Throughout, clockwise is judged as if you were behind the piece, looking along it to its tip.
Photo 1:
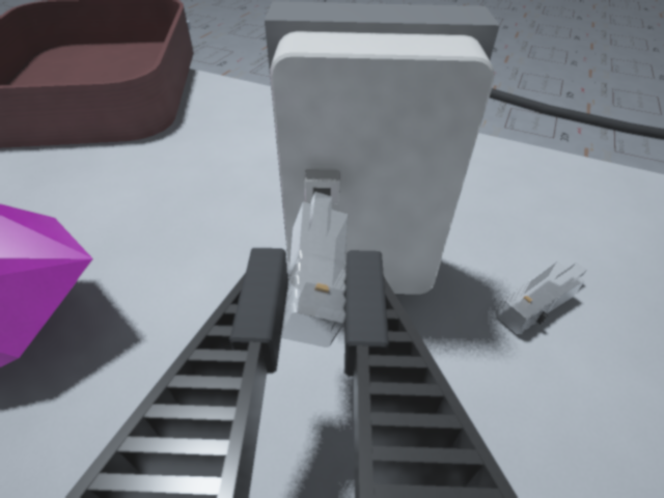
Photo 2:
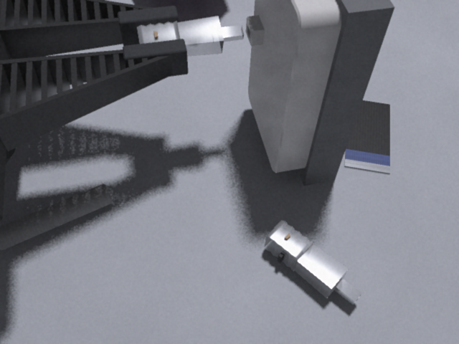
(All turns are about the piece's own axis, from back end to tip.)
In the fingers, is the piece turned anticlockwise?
No
